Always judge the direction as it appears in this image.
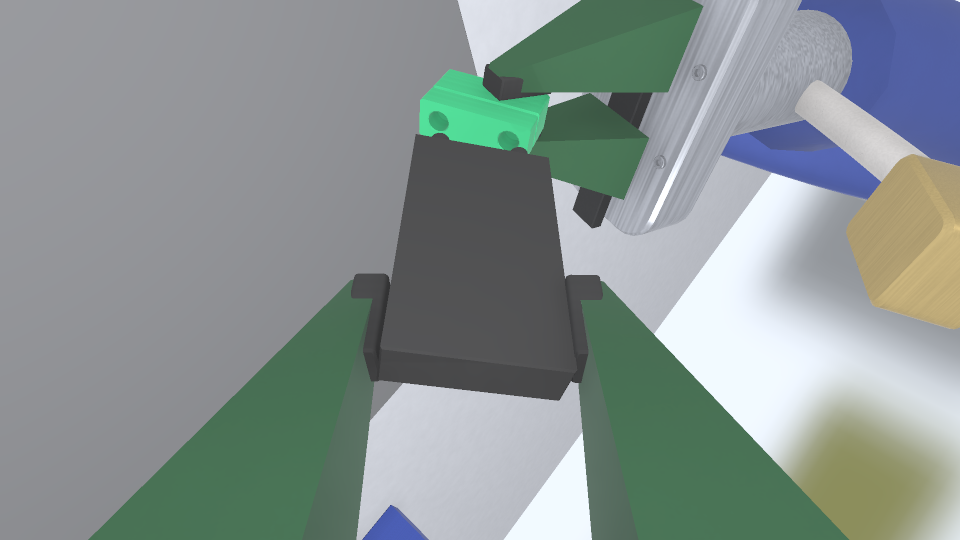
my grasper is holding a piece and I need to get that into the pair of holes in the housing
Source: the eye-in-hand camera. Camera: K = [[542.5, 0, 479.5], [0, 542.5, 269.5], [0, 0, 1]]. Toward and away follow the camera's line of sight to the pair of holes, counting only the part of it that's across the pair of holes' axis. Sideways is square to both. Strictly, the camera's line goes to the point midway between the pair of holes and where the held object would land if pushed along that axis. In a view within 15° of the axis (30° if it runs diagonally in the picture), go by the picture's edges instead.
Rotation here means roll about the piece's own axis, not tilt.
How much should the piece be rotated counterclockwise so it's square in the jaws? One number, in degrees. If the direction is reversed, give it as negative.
11
